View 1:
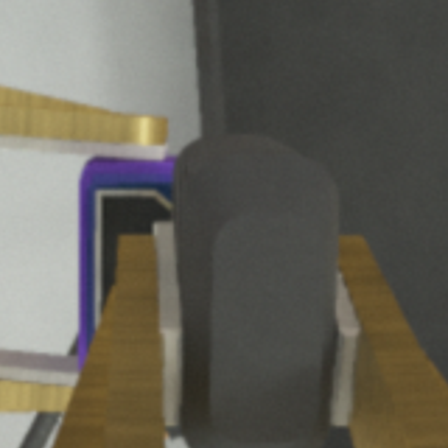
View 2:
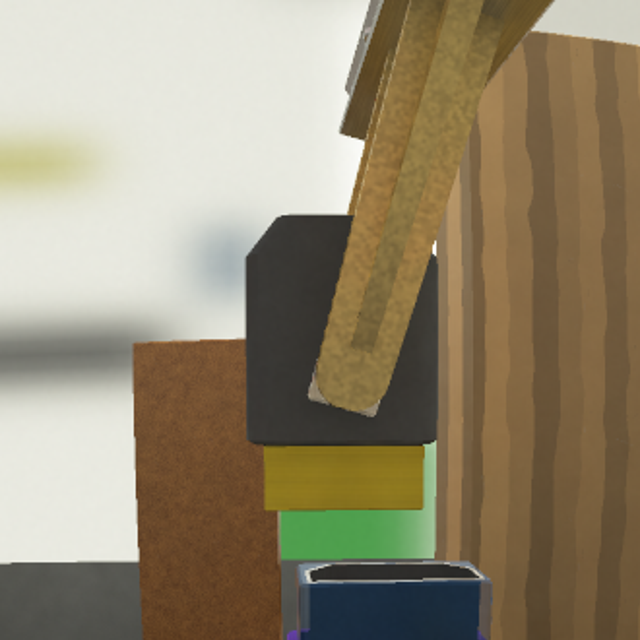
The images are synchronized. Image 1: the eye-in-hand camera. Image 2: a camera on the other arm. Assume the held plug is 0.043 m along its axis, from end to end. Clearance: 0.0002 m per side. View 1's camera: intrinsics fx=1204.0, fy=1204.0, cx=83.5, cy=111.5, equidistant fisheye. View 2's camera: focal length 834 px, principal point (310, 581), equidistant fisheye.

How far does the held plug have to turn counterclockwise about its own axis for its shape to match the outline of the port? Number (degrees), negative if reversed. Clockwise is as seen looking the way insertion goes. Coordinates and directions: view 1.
0

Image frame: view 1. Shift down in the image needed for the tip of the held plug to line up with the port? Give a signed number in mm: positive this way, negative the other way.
6.2

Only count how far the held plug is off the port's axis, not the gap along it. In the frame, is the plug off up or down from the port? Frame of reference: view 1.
up

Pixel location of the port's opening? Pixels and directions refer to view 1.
(143, 289)

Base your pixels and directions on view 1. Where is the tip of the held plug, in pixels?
(225, 249)

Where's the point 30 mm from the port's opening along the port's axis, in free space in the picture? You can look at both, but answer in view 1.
(147, 345)

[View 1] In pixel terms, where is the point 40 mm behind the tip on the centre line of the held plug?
(263, 323)

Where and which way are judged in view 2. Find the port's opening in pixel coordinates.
(391, 571)

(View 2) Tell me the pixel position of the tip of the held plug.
(341, 505)

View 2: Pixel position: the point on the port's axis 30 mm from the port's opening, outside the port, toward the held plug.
(393, 357)

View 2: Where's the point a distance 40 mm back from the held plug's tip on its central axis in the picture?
(340, 239)

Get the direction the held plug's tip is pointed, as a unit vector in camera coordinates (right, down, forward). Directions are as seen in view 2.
[0.01, 0.97, 0.23]

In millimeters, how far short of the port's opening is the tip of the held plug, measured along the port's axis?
8.2 mm

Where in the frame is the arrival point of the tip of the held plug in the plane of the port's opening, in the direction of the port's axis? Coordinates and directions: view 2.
(341, 559)

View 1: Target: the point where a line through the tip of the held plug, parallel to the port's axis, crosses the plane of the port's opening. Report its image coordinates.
(219, 239)
